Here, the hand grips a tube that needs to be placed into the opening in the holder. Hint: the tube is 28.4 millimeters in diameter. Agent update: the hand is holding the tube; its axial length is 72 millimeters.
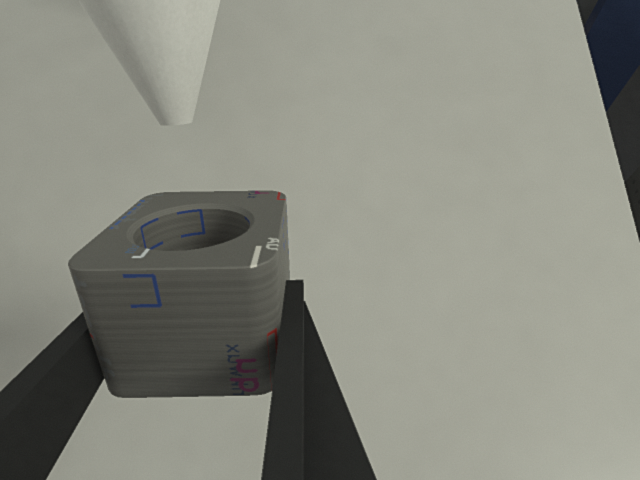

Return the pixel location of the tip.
x=176, y=123

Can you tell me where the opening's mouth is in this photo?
x=192, y=223

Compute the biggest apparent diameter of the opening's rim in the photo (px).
118 px

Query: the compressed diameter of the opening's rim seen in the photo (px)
41 px

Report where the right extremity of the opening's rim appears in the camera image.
x=248, y=216

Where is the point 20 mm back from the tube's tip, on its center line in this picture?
x=157, y=25

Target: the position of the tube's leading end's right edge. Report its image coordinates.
x=192, y=122

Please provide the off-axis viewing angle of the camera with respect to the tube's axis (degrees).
85 degrees

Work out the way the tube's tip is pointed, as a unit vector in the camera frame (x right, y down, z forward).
[0.05, 0.91, 0.41]

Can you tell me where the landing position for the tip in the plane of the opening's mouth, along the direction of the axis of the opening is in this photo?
x=192, y=223

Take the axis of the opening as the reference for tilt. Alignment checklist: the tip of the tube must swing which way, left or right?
left

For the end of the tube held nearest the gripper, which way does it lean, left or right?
left

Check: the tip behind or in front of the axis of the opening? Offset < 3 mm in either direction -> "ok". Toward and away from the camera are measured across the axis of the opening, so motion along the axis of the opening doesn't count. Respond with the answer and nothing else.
ok

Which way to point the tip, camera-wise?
Away from the camera.
